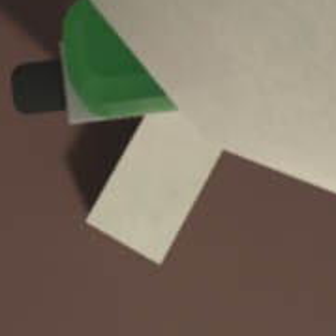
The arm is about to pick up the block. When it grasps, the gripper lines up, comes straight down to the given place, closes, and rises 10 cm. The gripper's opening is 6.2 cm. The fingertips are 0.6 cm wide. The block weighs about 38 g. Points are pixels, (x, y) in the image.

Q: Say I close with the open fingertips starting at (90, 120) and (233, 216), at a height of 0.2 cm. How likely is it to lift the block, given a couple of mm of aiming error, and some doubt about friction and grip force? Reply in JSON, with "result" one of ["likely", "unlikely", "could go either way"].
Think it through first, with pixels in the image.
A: Way in: clear.
The fingers overlap it by 2.5 cm from their tips.
Width at the pads: 2.7 cm
Once gripped, the pads press on it head-on.
Weight: about 38 g
Center of mass: (161, 167), 0.0 cm horizontally from the middle of where it's gripped
The pads can hold that.
Answer: {"result": "likely"}
